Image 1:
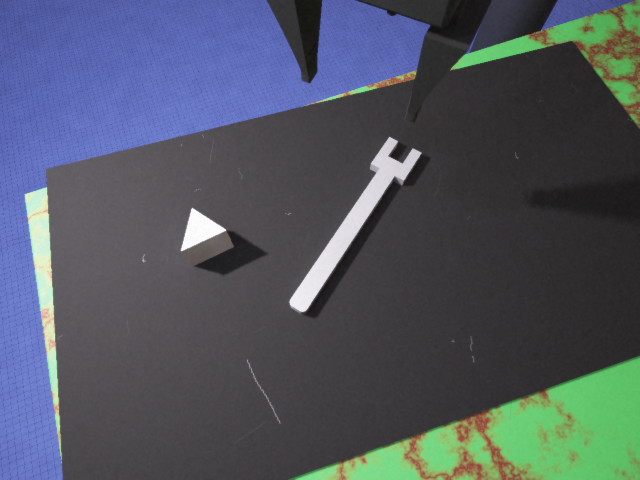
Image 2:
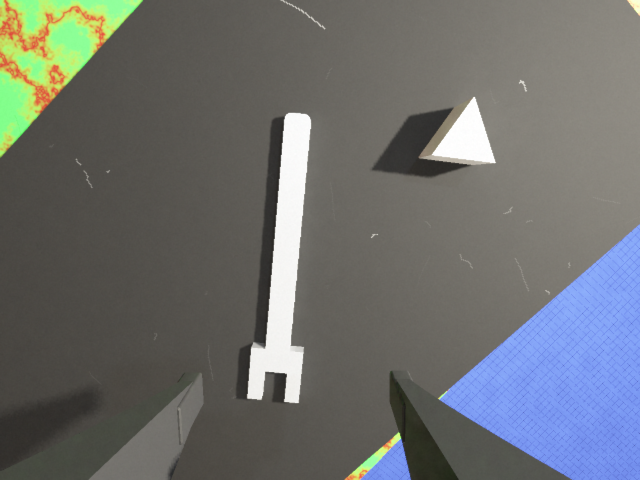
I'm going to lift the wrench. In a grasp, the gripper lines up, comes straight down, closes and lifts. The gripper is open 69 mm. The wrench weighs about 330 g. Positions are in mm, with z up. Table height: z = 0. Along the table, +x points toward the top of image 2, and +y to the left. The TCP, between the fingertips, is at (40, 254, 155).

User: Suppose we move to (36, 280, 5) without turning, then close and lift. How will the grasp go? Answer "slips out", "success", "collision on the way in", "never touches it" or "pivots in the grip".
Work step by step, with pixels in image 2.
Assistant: Open fingertips: (226, 290) and (320, 289)
Their height above the table: 5 mm
Way in: clear.
The fingers overlap it by 5 mm from their tips.
Width at the pads: 18 mm
Once gripped, the pads press on it about 5° from head-on.
Weight: about 330 g
Center of mass: (284, 276), 10 mm horizontally from the middle of where it's gripped
The pads can hold that.
Answer: success
